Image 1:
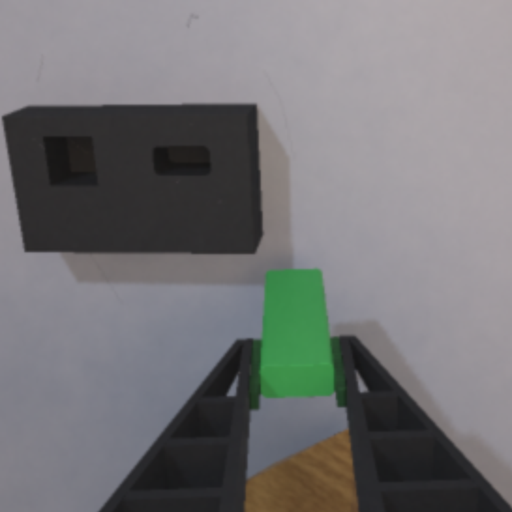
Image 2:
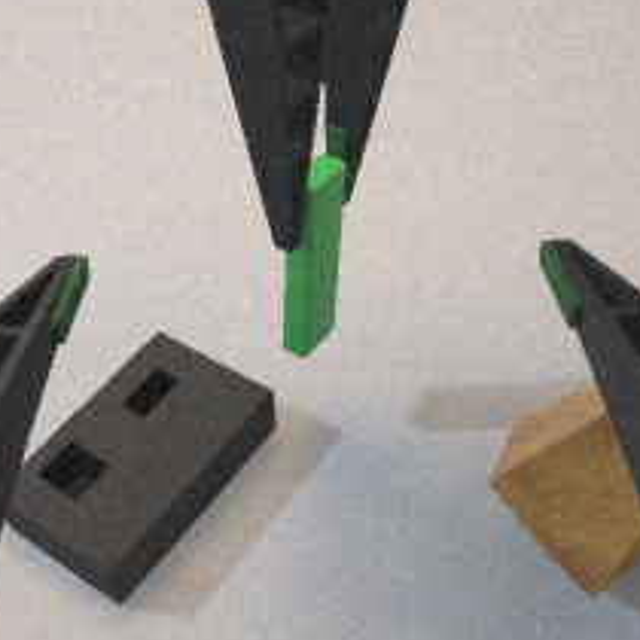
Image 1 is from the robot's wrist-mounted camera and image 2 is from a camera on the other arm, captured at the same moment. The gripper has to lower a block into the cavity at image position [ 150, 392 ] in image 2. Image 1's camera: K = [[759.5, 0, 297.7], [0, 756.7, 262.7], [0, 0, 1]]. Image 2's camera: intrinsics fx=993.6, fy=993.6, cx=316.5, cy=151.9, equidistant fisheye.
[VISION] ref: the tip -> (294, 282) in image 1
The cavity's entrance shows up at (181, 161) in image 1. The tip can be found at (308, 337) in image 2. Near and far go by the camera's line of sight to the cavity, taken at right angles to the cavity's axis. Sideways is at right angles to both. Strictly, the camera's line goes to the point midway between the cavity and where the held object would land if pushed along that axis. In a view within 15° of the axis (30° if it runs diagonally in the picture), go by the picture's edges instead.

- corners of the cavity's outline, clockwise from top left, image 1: (151, 146), (209, 145), (211, 175), (154, 175)
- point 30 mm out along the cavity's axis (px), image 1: (151, 190)
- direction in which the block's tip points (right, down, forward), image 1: [-0.02, -0.36, 0.93]
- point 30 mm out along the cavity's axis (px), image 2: (133, 317)
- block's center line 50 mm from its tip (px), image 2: (316, 182)
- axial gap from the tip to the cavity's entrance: 11.8 mm
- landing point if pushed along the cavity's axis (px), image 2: (309, 365)
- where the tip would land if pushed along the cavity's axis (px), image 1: (298, 266)
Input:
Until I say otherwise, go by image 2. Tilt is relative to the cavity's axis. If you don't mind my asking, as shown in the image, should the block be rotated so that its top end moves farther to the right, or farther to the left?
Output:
Its top end should move 4° farther to the left.
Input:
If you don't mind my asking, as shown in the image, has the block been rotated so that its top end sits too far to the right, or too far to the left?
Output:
Its top end sits 4° too far to the right.
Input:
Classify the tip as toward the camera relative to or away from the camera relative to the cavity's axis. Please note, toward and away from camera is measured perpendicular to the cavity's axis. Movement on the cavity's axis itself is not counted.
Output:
away
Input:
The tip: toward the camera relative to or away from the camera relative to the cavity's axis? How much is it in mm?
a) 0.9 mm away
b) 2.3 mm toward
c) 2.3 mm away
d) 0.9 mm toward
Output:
c
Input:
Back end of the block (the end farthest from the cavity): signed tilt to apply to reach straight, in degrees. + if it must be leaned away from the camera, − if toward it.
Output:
-5°
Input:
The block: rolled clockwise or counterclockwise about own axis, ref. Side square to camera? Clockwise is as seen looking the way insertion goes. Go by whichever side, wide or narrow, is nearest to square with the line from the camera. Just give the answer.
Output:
clockwise
